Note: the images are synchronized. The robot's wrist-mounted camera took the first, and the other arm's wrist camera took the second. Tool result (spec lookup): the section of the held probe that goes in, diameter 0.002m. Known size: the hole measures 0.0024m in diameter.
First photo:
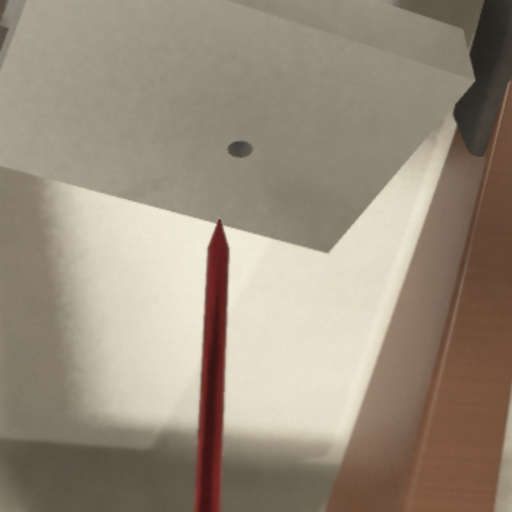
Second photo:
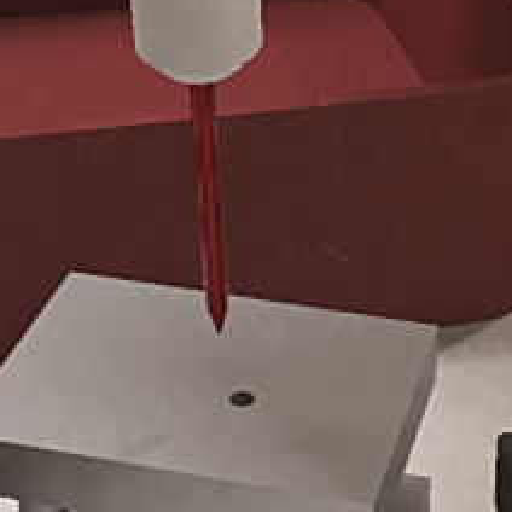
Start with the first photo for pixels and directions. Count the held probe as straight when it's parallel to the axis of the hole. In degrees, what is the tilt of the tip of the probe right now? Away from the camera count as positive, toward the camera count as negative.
-4.4°
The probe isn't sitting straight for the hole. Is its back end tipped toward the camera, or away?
Away
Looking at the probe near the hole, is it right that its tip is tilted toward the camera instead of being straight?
Yes
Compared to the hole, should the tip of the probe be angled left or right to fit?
Left.
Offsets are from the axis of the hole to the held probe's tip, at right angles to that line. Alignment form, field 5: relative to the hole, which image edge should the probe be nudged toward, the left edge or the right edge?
Right edge
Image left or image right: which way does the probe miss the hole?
Image left
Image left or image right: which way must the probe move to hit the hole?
Image right
